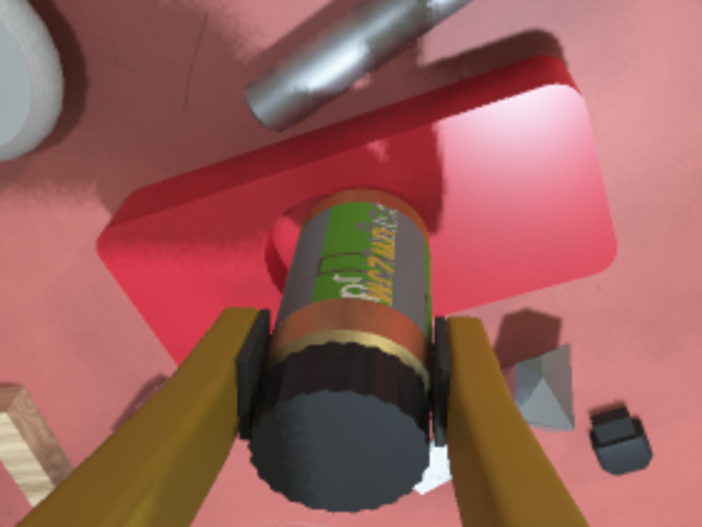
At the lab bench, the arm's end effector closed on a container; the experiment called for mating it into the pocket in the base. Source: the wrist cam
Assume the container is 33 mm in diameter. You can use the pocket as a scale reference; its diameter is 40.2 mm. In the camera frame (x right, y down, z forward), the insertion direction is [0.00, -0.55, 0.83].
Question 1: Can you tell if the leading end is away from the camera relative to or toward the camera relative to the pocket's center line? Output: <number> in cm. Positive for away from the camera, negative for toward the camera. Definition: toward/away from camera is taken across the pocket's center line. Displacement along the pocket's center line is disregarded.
-0.78
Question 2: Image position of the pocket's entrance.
[342, 261]
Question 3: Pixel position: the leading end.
[365, 242]
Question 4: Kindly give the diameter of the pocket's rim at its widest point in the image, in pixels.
154 px
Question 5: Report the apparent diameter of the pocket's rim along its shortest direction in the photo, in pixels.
126 px
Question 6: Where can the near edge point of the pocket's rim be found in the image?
[350, 195]
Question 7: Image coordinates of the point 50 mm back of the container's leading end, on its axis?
[348, 380]
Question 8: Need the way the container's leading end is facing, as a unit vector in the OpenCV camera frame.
[0.00, -0.55, 0.83]
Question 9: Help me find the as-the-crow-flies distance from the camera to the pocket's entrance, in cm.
18.3 cm
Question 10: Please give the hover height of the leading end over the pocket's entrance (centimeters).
0.14 cm
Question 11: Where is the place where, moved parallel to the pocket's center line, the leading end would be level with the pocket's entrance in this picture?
[365, 239]
